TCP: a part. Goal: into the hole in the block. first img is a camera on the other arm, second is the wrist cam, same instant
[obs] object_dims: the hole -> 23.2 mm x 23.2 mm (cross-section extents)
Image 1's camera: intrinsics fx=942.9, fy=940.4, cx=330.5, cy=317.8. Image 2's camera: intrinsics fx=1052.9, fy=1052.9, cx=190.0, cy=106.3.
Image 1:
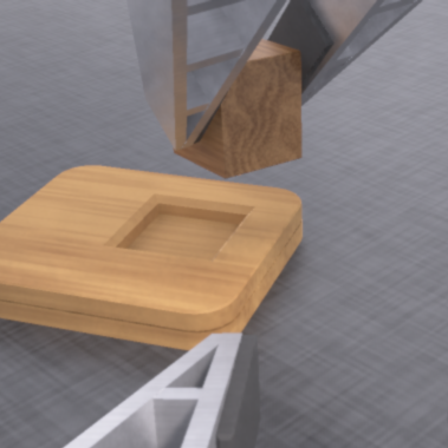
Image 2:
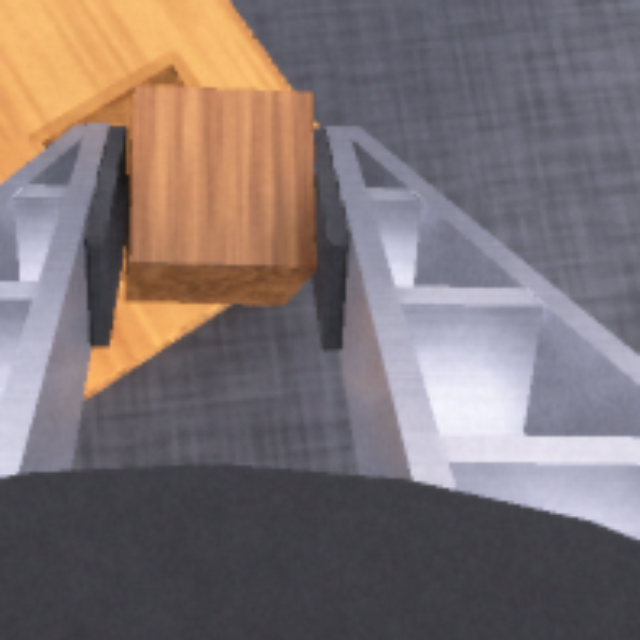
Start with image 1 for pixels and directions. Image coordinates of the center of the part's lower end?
(237, 155)
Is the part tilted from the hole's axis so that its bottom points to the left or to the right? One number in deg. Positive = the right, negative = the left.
-2
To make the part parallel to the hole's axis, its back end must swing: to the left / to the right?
left
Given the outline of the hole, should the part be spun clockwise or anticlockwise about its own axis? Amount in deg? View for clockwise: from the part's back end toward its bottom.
34° anticlockwise
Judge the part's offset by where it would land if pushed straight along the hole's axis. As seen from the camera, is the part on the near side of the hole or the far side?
near
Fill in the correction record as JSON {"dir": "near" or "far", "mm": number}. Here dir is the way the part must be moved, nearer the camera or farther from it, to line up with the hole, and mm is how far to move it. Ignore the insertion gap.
{"dir": "far", "mm": 7.0}
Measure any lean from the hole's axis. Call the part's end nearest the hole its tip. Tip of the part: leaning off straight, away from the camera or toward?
Toward
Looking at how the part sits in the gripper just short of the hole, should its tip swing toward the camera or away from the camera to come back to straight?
Its tip should swing 4° away from the camera.
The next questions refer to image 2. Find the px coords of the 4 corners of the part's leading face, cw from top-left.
(129, 148), (280, 154), (283, 305), (124, 301)
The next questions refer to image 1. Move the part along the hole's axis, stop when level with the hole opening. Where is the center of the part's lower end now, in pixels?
(243, 235)
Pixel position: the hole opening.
(181, 225)
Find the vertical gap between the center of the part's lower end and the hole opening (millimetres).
19.4
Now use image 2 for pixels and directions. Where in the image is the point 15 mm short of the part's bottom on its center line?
(216, 193)
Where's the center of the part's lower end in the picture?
(204, 225)
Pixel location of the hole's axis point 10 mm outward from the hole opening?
(145, 144)
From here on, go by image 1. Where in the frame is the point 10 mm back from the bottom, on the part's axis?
(235, 110)
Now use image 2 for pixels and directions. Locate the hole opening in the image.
(147, 162)
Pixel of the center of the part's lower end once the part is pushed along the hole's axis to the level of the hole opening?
(201, 251)
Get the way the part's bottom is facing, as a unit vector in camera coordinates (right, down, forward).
[-0.08, 0.35, 0.93]
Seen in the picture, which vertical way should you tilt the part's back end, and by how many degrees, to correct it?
Down, 3°
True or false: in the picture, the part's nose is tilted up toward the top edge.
False
